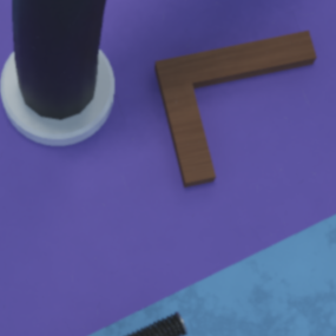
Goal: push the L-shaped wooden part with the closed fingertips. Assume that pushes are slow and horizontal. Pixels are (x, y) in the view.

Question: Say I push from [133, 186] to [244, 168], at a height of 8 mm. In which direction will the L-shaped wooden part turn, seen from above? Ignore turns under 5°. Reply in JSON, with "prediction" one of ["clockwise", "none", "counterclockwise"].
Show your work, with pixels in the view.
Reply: In the view, it goes mostly right.
The center of mass is at [217, 90].
The push's line passes below the center of mass.
Pushing right, below the center of mass, turns it counterclockwise.
Answer: {"prediction": "counterclockwise"}
